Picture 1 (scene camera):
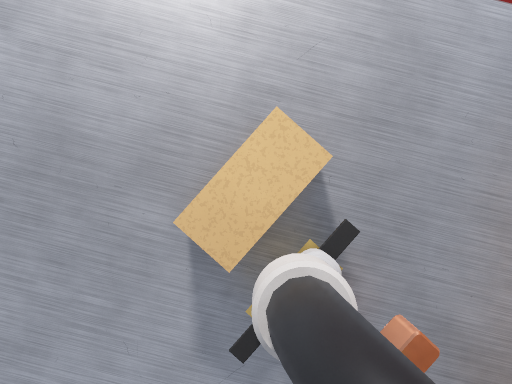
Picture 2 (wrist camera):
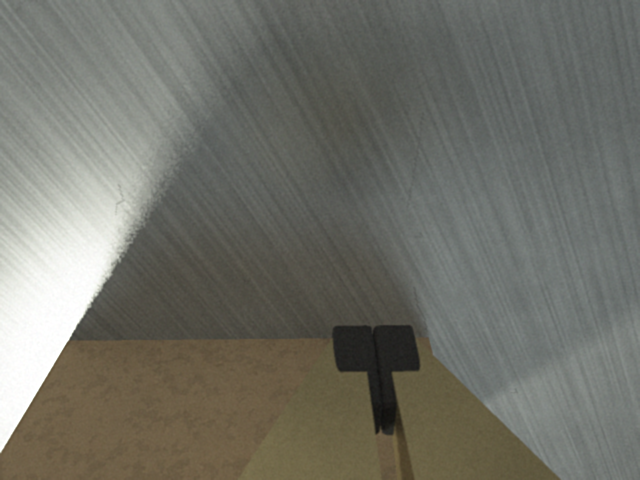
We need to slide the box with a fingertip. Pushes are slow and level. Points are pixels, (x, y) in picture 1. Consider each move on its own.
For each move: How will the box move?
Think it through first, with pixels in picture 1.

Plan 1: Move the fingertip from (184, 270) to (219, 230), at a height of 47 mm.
Center of mass: (253, 190)
Looking along the push, its line passes 1 mm right of the center of mass.
That leaves almost no lever to turn it.
Answer: It slides along with almost no turn.

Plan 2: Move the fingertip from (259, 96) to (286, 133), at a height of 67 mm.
Center of mass: (253, 190)
Looking along the push, its line passes 46 mm left of the center of mass.
Pushing on the left turns it clockwise.
Answer: It slides, and turns clockwise by about 15° (seen from above).
